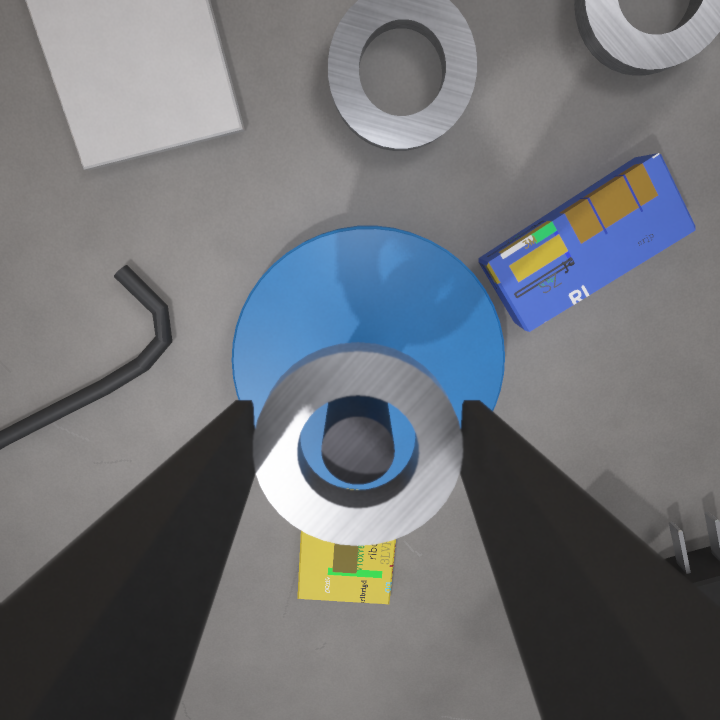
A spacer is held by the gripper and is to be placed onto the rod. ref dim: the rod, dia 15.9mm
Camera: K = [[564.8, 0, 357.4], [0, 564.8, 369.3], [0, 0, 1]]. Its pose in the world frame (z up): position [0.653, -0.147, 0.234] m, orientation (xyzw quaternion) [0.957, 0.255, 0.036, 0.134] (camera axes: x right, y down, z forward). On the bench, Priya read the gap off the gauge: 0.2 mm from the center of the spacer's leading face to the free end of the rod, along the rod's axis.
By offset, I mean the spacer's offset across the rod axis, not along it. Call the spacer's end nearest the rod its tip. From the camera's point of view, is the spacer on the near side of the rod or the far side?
The near side.

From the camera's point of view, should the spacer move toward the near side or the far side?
Toward the far side.

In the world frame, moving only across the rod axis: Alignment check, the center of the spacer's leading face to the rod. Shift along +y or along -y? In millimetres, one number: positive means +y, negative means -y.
-3

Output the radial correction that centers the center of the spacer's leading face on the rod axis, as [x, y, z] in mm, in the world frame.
[1.7, -2.8, 0.0]

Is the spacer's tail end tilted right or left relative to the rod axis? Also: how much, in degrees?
Right, 0.1 degrees
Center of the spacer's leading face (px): (357, 437)
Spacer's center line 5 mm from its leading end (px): (357, 447)
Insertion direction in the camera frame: [0.00, -0.28, 0.96]
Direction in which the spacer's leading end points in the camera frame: [0.00, -0.27, 0.96]
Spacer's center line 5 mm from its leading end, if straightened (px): (357, 447)
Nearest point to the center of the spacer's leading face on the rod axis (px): (358, 451)
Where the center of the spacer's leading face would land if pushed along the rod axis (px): (357, 437)
